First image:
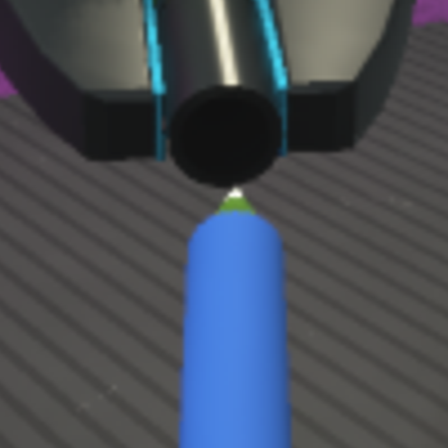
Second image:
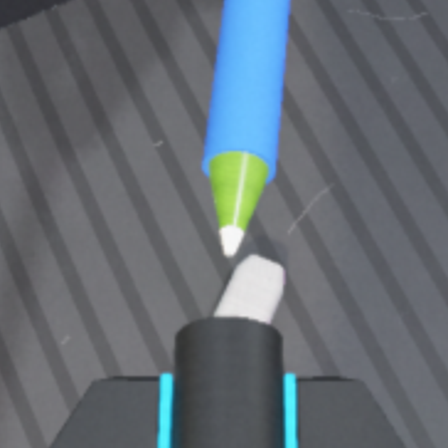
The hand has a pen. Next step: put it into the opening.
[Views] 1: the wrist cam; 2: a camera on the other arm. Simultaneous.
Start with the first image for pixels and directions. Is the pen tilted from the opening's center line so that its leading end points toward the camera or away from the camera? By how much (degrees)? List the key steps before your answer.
If it were straight, the pen would be seen about 31° from end-on
It's seen about 28° from end-on
Its tail end leans 31 - 28 = 3° toward the camera, so its leading end points away from the camera
So: away, 3 degrees

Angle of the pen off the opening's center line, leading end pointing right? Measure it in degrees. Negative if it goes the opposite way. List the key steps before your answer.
Leading end at (235,194)
30 mm back along its center line: (235,358)
If it were straight, that would be at (266,373)
The difference has a component of 27.3 px left
At about 11.66 px/mm, that's 27.3 / 11.66 = 2.3 mm
Its tail end leans asin(2.3 / 30) = 4° that way, so its leading end points right
So: 4
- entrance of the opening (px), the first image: (225,137)
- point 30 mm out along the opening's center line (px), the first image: (252,299)
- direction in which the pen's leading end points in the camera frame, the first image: [0.00, -0.57, 0.82]
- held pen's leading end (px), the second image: (229,254)
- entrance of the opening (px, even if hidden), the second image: (228,341)
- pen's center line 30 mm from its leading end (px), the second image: (251,55)
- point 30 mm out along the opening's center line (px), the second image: (231,130)
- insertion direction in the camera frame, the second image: [0.00, 0.79, -0.62]
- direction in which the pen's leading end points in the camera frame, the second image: [-0.09, 0.82, -0.57]
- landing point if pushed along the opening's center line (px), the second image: (228,341)
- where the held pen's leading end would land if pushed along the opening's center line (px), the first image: (225,137)

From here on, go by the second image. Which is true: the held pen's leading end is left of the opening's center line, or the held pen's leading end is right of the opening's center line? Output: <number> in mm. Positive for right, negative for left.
0.0
